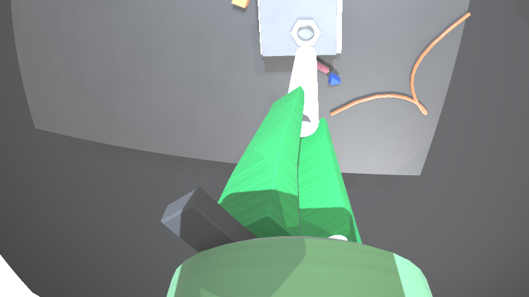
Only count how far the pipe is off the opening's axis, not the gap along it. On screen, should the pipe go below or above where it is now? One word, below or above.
above
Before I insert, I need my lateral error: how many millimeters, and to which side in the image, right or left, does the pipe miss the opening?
2.6 mm, right
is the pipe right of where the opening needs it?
yes
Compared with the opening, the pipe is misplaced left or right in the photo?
Right
